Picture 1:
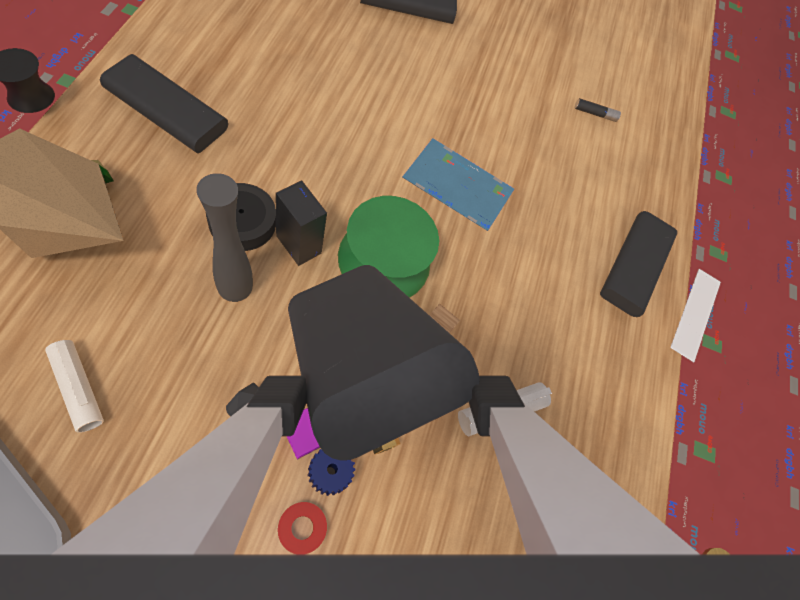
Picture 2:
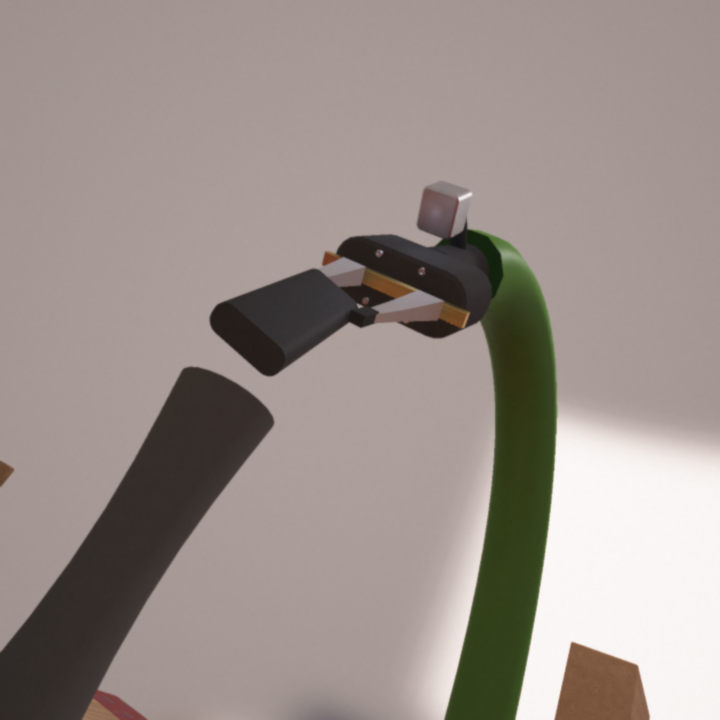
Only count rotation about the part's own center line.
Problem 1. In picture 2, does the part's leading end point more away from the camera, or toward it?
toward

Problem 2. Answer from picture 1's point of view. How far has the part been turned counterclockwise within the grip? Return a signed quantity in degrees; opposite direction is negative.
21
